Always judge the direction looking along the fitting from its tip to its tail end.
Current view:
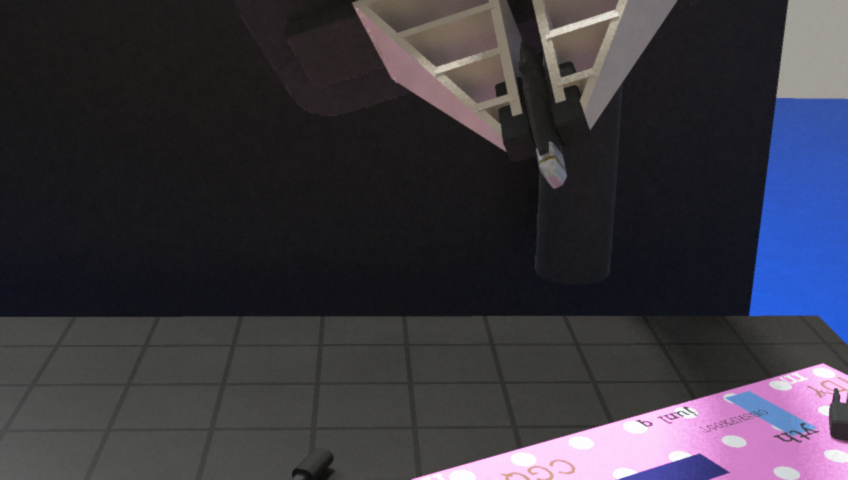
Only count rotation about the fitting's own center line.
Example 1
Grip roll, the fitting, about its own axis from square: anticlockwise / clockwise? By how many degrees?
Anticlockwise, 12 degrees
